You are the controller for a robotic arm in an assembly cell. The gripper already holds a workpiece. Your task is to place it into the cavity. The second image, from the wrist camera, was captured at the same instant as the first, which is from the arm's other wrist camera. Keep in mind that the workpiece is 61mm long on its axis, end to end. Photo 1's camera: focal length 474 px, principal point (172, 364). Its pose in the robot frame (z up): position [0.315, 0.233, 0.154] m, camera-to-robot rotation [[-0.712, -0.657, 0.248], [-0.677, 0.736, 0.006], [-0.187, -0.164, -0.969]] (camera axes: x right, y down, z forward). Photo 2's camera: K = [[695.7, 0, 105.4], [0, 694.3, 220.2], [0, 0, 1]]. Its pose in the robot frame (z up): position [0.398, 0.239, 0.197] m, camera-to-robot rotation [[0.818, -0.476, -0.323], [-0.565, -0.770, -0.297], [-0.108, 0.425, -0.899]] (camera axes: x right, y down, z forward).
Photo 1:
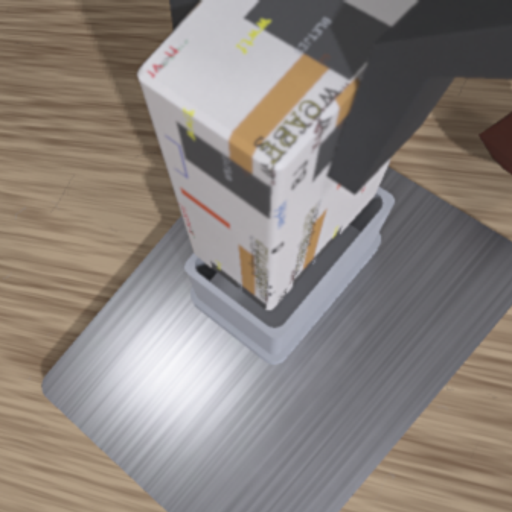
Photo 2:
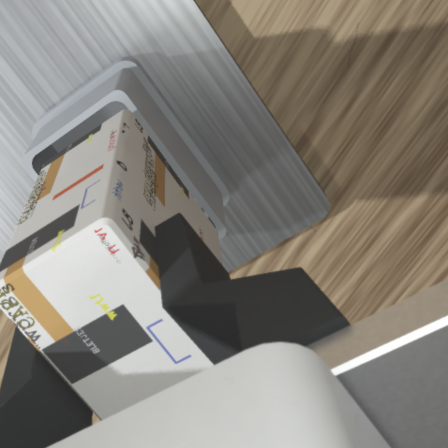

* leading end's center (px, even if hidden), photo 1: (282, 223)
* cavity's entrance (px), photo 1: (286, 234)
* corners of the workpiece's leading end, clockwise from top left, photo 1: (295, 142), (372, 193), (268, 309), (195, 252)
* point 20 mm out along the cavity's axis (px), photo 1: (290, 195)
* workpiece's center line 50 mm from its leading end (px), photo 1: (297, 69)
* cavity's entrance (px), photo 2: (124, 197)
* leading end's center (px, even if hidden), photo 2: (132, 199)
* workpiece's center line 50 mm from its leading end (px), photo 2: (119, 308)
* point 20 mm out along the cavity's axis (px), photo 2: (117, 231)
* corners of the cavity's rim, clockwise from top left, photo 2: (26, 161), (118, 95), (220, 232), (129, 286)
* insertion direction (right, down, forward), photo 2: [0.11, -0.43, 0.90]
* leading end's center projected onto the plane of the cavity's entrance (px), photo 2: (132, 195)
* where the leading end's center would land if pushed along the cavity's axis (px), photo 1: (282, 227)

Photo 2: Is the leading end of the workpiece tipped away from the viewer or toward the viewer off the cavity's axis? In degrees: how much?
toward, 1°

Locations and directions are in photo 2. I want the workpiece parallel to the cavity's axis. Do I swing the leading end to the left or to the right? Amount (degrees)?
right, 2°

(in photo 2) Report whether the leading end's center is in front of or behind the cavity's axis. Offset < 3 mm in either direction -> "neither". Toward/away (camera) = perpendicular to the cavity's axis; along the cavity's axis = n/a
neither

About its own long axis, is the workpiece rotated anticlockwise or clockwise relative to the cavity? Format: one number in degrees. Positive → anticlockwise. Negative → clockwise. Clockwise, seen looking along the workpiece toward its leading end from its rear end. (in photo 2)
-1

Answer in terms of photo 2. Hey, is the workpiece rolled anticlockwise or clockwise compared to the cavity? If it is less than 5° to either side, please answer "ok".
ok
